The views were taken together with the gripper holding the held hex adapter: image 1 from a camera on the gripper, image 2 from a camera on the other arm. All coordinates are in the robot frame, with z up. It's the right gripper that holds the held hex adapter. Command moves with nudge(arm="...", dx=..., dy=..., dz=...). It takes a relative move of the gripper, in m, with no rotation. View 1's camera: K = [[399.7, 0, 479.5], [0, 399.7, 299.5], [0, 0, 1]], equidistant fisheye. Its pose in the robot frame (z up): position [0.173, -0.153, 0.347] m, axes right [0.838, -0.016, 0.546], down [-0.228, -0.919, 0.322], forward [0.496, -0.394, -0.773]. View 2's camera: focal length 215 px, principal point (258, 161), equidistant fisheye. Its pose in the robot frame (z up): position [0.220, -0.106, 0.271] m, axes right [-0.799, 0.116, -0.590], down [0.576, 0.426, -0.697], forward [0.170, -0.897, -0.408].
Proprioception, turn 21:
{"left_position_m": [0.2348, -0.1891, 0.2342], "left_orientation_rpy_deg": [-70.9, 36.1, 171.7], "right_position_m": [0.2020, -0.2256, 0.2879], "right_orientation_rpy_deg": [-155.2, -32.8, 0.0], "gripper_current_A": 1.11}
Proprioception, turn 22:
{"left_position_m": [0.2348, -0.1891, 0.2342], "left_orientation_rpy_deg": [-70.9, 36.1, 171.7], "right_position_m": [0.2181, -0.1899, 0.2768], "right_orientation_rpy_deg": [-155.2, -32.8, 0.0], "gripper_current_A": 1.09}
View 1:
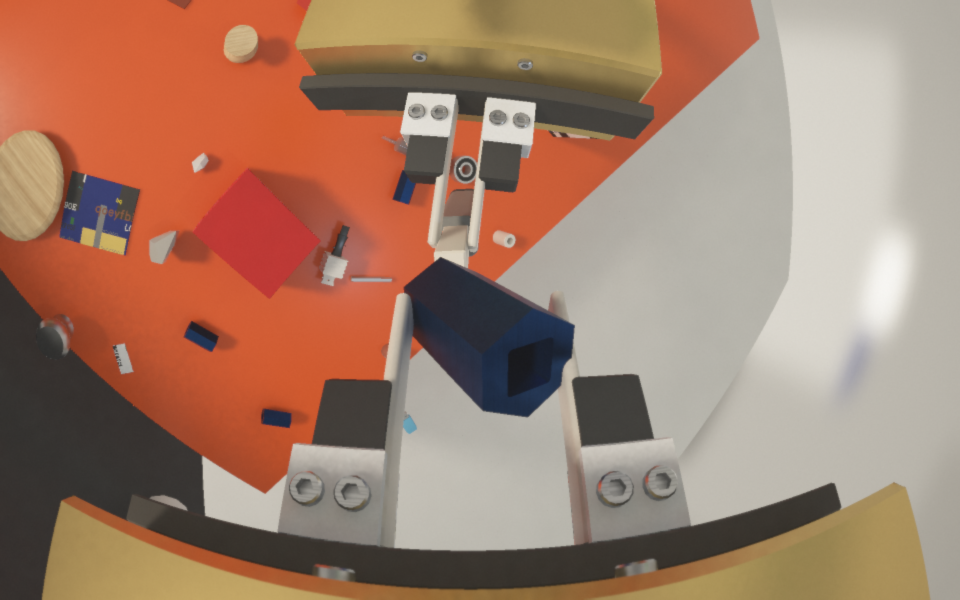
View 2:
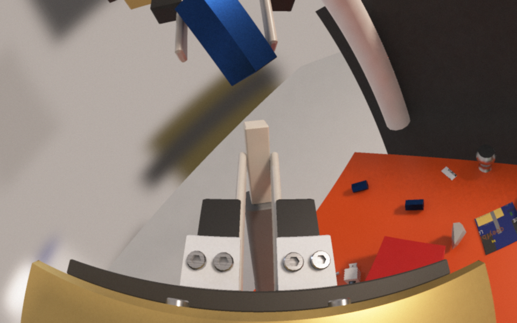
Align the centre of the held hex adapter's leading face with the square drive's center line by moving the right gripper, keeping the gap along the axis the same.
nudge(arm="right", dx=0.0007, dy=0.0021, dz=0.0004)
